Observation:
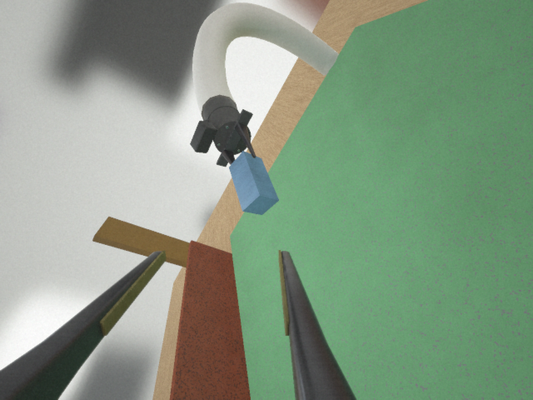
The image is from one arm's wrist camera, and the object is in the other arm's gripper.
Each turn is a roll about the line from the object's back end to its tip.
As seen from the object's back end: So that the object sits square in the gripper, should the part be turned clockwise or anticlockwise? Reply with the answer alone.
clockwise

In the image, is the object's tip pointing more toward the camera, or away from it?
toward

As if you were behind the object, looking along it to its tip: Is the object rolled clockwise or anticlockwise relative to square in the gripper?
anticlockwise
